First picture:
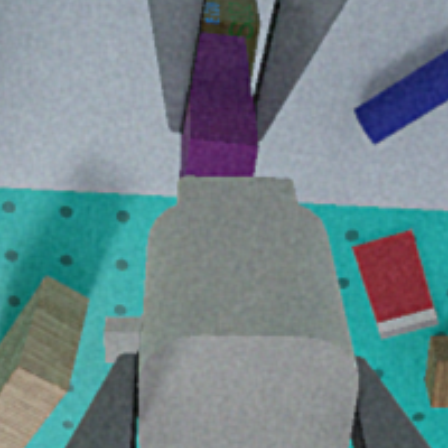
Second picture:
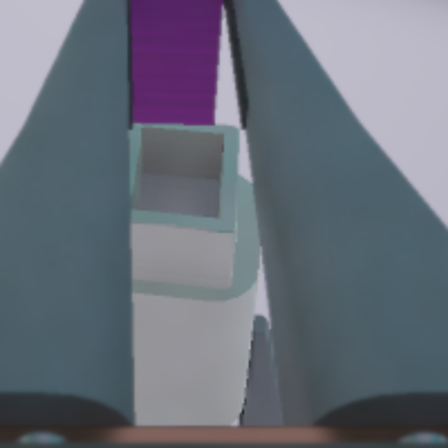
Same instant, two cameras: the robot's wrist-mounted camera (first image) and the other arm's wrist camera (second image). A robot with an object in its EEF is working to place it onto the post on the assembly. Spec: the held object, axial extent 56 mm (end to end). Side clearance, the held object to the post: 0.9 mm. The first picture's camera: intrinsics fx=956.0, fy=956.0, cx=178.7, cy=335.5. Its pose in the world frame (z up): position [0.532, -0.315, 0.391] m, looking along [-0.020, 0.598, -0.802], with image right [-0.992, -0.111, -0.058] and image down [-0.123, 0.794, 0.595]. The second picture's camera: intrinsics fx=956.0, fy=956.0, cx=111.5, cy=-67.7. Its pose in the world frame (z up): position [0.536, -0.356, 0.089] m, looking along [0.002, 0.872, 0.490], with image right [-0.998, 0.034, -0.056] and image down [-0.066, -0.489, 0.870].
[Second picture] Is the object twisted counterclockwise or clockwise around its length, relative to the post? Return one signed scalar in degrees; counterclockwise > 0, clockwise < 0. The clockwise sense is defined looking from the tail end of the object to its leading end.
+6
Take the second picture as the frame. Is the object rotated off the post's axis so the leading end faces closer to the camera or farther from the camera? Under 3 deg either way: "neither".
neither
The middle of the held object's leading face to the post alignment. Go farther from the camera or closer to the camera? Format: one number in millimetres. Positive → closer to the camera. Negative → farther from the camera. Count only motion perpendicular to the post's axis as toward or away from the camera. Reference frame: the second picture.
+0.8
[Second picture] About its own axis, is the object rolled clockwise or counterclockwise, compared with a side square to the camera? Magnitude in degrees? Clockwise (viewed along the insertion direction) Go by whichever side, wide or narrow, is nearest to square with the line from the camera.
counterclockwise, 2 deg
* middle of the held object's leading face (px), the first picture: [232, 241]
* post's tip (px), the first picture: [217, 187]
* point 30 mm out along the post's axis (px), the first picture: [221, 259]
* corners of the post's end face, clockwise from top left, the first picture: [189, 139], [259, 146], [244, 232], [178, 225]
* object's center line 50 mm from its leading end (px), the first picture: [243, 400]
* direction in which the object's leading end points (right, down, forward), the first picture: [0.01, -0.61, 0.80]
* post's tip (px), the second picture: [170, 85]
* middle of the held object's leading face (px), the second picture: [179, 169]
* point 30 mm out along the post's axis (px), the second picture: [164, 203]
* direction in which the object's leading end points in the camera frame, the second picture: [0.00, -0.87, -0.49]
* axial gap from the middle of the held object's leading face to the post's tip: 21.4 mm
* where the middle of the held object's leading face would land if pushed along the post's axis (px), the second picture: [183, 83]
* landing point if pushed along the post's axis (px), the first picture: [229, 190]
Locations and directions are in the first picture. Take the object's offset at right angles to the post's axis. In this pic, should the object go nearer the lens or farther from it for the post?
Nearer
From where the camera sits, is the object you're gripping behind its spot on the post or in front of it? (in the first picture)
Behind
